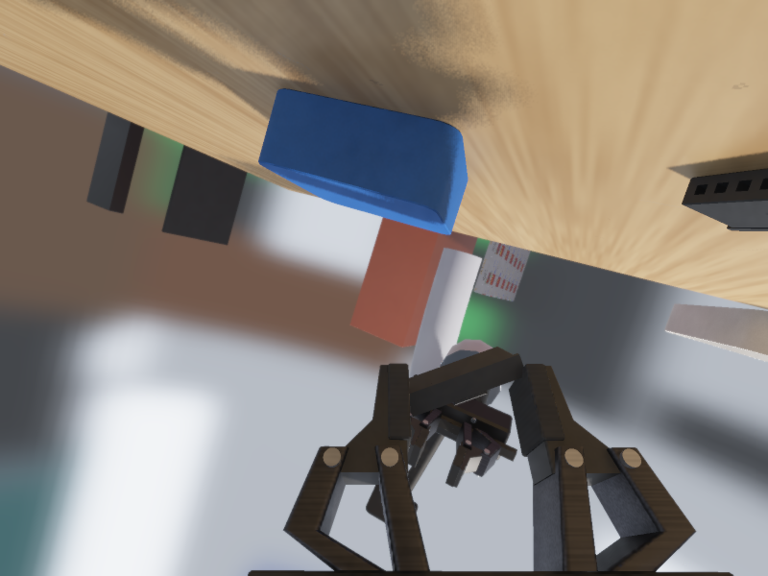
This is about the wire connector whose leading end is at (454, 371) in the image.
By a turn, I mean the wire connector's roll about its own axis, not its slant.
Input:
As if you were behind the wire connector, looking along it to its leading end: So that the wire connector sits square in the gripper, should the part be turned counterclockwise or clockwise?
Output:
Clockwise
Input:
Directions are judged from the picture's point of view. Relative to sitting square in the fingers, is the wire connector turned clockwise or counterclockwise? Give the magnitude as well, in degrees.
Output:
Counterclockwise, 20 degrees
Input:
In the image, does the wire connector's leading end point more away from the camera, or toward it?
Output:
Away
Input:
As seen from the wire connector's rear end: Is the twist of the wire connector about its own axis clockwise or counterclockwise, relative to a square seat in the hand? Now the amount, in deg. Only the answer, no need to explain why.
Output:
Counterclockwise, 20 degrees
